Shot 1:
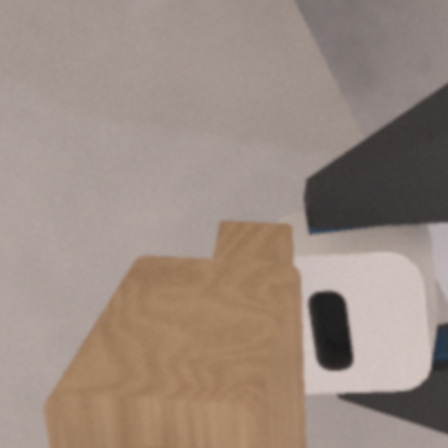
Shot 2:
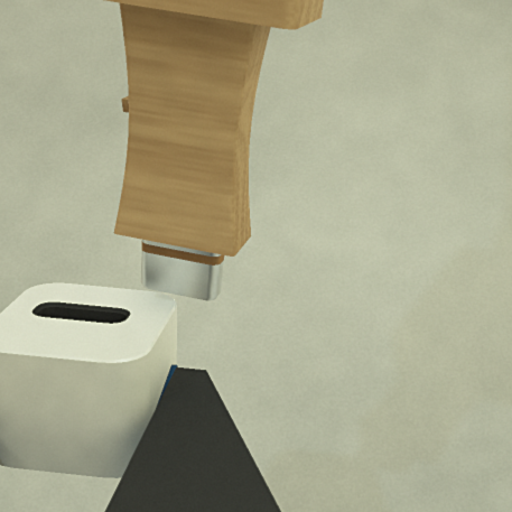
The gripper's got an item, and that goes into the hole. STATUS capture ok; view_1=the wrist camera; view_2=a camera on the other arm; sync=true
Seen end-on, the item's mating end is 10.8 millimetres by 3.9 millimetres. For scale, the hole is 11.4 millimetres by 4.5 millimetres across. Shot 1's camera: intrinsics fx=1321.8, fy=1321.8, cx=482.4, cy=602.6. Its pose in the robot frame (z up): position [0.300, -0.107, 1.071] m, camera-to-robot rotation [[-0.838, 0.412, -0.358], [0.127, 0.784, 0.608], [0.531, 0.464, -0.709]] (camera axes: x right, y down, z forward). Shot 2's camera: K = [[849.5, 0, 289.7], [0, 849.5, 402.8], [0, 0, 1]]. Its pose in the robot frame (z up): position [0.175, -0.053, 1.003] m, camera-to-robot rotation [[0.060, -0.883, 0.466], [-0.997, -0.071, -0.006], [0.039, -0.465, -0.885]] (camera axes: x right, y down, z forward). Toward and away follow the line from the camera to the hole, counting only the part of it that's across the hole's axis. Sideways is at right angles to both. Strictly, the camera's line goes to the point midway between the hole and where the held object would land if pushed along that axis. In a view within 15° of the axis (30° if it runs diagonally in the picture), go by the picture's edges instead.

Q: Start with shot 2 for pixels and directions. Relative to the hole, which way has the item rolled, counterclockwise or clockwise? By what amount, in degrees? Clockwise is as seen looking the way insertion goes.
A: 6° clockwise

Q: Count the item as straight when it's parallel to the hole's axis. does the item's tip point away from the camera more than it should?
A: yes

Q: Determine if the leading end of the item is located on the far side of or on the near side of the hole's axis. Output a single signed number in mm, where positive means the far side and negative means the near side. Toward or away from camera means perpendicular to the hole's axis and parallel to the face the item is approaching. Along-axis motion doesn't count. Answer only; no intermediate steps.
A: 3.8

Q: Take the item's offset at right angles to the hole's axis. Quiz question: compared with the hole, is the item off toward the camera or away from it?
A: Away from it

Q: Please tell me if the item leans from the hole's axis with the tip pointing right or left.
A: Left

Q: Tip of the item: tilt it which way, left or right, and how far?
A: 3° to the right
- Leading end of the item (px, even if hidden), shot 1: [267, 261]
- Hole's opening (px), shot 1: [331, 331]
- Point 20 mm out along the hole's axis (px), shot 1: [310, 401]
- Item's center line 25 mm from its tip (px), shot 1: [237, 335]
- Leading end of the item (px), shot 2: [180, 289]
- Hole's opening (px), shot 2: [81, 312]
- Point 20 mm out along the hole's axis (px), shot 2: [73, 155]
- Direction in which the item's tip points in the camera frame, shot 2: [-0.12, 0.86, 0.50]
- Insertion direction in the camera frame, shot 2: [-0.07, 0.89, 0.46]
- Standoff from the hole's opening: 1.8 mm
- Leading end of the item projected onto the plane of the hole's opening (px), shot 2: [180, 302]
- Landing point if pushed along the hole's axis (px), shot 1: [269, 256]

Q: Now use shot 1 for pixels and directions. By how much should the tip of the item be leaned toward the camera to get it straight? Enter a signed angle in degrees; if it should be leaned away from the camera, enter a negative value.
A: 4°

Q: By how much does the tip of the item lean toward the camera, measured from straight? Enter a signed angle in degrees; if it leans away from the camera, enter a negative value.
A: -4°

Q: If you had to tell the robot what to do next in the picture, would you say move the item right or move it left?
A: I'd say move it right.

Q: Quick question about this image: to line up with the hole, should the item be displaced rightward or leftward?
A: It should be displaced rightward.
